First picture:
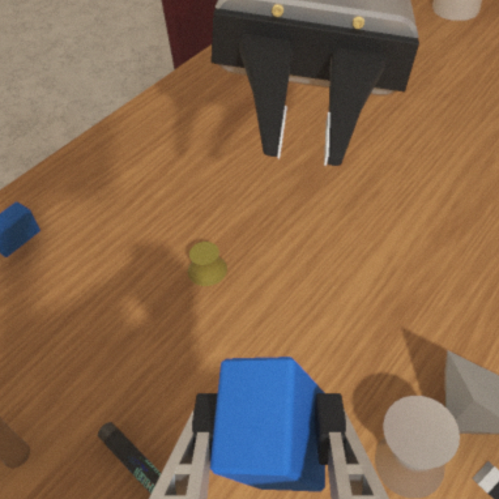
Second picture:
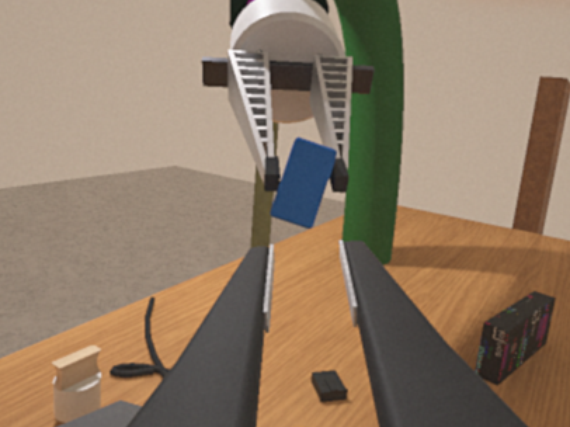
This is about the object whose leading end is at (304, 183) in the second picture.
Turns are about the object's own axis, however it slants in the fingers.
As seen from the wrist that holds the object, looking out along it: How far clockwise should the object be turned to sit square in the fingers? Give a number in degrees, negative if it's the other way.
18
